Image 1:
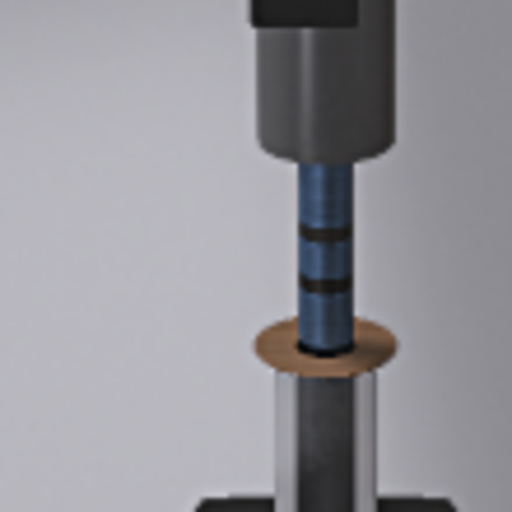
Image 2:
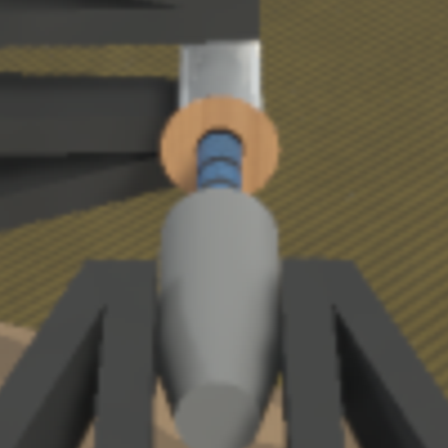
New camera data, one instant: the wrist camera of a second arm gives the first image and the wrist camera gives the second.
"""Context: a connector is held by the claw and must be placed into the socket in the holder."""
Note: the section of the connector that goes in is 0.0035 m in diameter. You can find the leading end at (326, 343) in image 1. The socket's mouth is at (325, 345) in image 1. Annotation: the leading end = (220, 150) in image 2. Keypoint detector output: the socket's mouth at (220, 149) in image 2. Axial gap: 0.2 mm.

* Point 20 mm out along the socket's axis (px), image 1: (325, 50)
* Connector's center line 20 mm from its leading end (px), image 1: (326, 48)
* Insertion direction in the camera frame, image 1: [0.00, 0.95, 0.30]
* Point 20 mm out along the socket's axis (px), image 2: (220, 280)
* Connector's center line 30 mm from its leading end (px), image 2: (218, 358)
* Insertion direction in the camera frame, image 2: [0.00, -0.32, 0.95]
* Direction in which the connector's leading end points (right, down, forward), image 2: [0.00, -0.32, 0.95]
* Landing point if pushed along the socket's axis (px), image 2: (220, 149)
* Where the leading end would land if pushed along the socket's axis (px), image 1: (326, 345)
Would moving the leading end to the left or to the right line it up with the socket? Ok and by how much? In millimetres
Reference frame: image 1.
0.0 mm
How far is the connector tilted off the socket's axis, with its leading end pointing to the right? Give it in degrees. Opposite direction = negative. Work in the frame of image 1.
0.0
